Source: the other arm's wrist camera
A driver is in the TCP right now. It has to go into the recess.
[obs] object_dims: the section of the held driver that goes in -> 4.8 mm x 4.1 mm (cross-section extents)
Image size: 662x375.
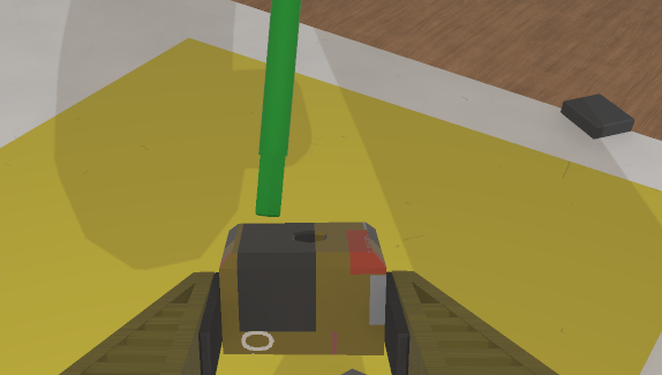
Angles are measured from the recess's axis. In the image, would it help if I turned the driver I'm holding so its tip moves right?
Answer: Yes

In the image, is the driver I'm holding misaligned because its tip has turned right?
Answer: No

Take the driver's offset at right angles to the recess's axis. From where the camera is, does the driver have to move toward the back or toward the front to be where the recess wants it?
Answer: front

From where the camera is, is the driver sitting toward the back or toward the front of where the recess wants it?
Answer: back

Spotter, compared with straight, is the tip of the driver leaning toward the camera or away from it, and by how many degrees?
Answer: Toward the camera, 13°

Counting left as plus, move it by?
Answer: -6.7 mm
